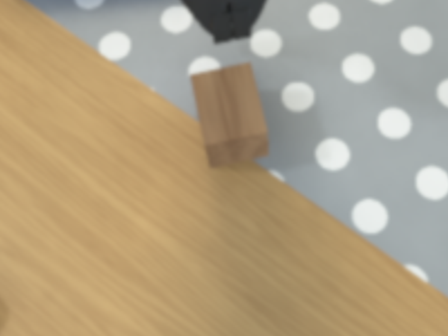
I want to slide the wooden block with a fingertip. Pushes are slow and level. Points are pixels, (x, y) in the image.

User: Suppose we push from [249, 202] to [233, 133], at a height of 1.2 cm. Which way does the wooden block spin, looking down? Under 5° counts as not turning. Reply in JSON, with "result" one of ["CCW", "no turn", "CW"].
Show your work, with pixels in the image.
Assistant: In the image, it goes mostly up.
The center of mass is at [230, 115].
The push's line passes through the center of mass.
Pushing up, through the center of mass, slides it with almost no turn.
Answer: {"result": "no turn"}
